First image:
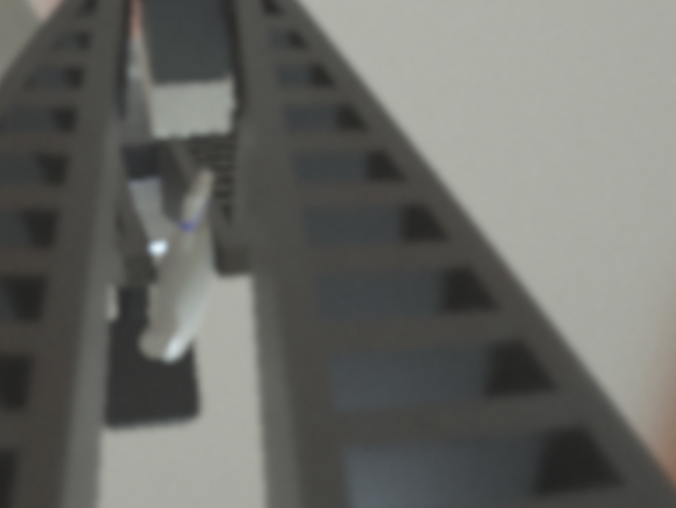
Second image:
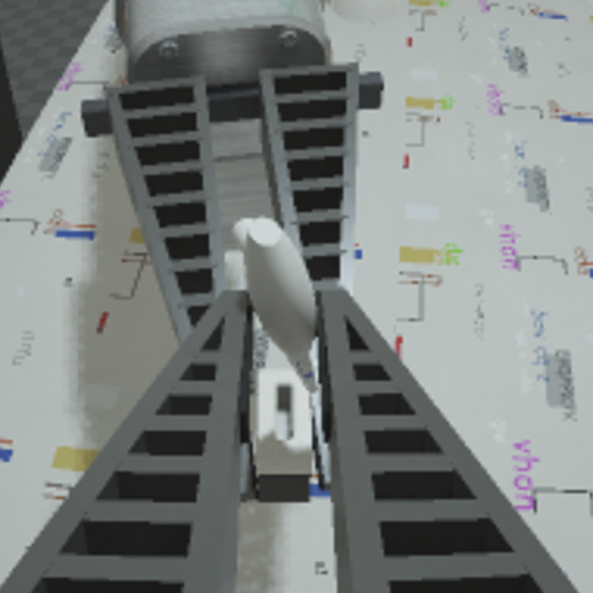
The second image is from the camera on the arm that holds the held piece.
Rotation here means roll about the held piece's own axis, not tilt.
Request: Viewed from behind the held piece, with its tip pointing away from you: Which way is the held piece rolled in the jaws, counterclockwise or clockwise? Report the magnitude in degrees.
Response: 24 degrees counterclockwise
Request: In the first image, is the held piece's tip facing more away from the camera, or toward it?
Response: Toward
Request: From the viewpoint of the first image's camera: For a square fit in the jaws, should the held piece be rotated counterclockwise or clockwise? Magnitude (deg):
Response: 24 degrees counterclockwise
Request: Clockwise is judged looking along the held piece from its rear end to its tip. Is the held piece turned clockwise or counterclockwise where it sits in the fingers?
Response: Counterclockwise
